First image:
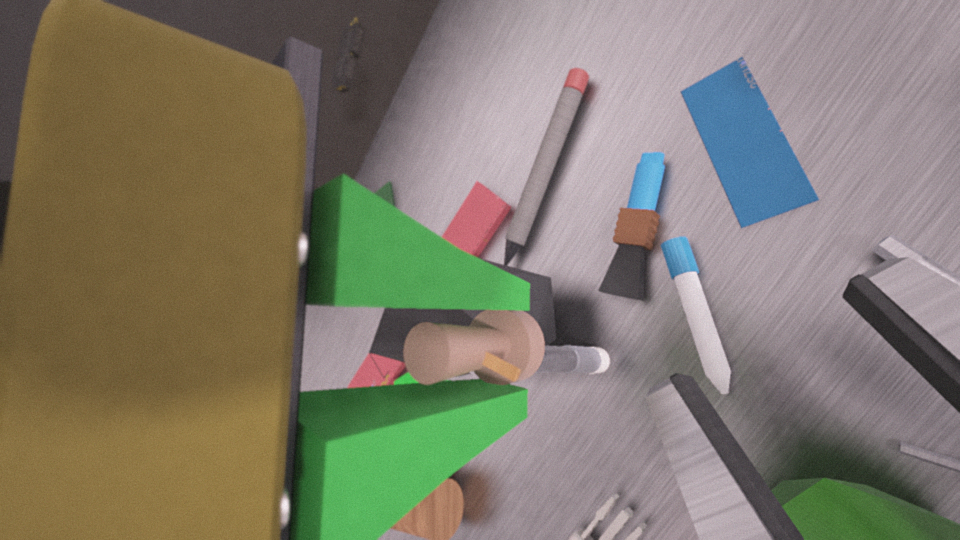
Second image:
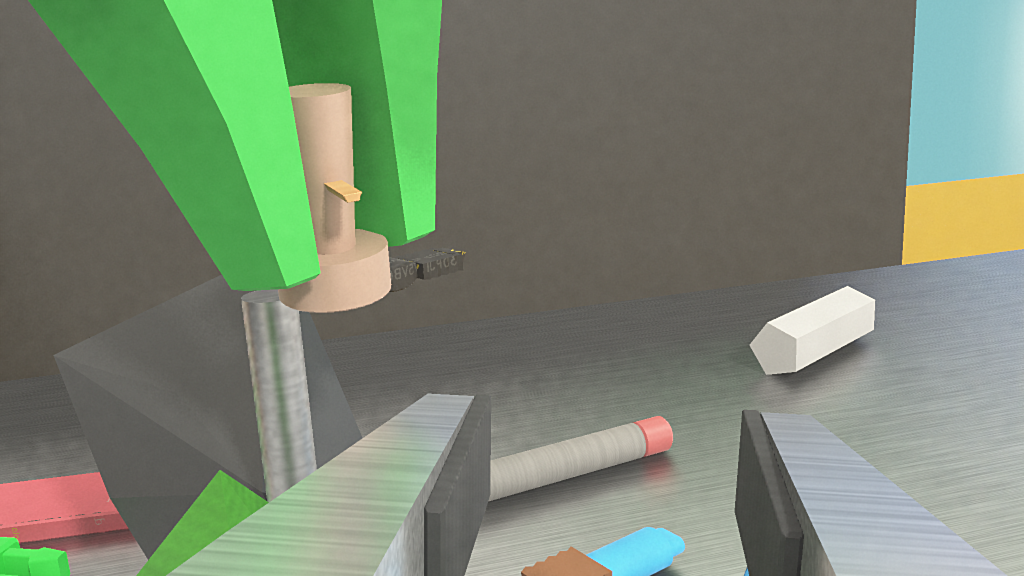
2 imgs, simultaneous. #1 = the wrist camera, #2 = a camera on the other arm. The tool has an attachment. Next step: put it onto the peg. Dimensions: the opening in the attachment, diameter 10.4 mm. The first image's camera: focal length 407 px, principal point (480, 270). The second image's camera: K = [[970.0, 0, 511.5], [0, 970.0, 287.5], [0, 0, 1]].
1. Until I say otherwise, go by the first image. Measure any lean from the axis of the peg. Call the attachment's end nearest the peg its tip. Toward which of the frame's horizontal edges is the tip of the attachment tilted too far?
Toward the top edge
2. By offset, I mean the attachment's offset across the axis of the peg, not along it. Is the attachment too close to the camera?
Yes.
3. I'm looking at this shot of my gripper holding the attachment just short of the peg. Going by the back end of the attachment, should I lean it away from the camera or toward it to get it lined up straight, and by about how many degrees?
Away from the camera, 5°
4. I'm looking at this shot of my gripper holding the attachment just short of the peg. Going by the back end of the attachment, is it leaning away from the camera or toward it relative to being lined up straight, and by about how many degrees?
Toward the camera, 5°
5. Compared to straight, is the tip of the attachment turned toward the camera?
No
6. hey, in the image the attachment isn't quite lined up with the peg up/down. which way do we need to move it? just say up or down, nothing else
down
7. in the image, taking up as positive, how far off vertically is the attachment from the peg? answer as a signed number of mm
+4 mm
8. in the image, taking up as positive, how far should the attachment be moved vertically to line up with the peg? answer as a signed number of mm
-4 mm
